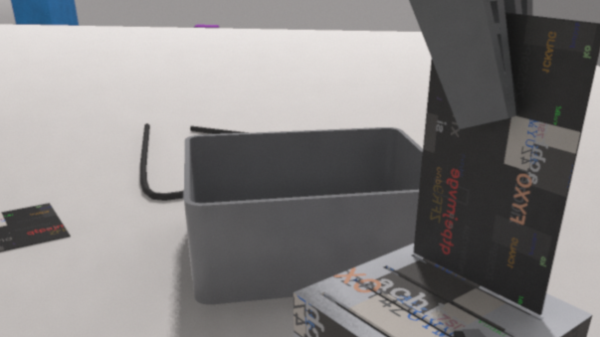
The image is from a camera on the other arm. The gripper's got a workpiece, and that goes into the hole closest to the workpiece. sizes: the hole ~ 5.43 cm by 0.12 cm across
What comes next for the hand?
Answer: It's lined up and straight, so slide it straight in.
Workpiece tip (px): (471, 281)
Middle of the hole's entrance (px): (471, 284)
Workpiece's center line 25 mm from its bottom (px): (481, 215)
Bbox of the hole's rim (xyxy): [414, 255, 538, 317]
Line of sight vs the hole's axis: 60°
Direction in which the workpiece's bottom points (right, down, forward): [-0.02, 0.88, 0.47]
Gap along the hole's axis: 1.0 mm
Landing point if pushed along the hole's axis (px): (471, 283)
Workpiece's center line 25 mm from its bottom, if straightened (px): (481, 215)
